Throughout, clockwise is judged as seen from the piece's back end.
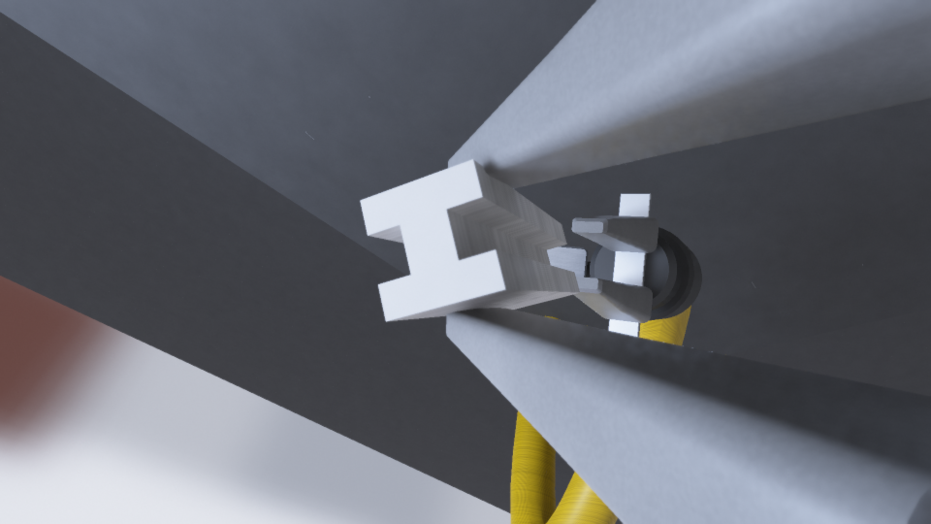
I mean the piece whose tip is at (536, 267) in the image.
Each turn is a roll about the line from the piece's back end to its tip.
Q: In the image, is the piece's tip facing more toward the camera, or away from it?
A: Away
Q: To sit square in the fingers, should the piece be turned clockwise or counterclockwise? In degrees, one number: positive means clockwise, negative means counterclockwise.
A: 16
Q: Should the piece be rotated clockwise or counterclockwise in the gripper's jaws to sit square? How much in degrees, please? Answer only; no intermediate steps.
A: Clockwise, 16°
